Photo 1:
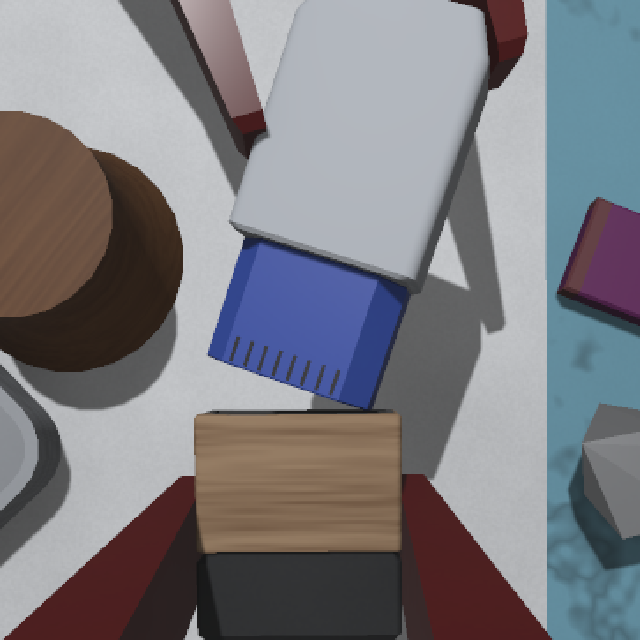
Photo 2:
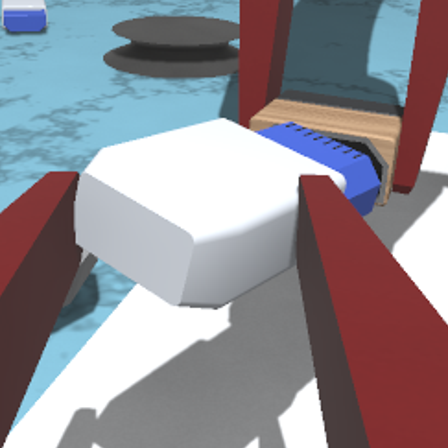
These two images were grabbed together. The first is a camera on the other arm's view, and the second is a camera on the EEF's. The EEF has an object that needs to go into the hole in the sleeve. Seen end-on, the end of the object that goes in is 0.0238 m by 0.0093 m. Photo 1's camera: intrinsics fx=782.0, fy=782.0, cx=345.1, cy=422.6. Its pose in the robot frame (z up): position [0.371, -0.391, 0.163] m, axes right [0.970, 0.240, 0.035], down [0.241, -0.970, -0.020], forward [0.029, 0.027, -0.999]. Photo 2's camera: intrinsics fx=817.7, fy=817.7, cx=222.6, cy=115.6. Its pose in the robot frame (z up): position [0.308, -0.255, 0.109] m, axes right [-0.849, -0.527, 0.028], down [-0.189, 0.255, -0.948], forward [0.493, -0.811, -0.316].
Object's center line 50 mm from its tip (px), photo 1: (403, 29)
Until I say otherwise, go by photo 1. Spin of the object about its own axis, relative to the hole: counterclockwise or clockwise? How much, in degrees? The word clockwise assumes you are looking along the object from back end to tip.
Clockwise, 10°
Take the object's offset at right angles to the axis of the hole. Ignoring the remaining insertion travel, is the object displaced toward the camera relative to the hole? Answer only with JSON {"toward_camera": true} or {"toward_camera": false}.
{"toward_camera": true}
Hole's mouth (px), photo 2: (317, 161)
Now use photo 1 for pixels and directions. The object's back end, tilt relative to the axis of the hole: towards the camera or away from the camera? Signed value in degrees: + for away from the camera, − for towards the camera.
-1
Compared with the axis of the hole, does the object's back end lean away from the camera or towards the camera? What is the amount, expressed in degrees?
Towards, 1°
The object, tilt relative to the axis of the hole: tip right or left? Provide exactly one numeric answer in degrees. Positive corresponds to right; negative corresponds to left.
-19
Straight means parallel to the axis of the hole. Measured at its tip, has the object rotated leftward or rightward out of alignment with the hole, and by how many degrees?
Leftward, 19°
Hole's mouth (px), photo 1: (299, 412)
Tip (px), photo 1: (286, 383)
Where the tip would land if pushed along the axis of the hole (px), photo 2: (326, 155)
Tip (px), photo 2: (322, 161)
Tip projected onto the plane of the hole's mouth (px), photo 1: (287, 412)
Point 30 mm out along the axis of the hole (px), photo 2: (280, 212)
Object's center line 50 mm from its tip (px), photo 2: (140, 232)
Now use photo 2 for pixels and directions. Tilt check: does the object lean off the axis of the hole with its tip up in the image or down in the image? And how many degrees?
Down, 2°
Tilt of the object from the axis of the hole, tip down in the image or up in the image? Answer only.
Down
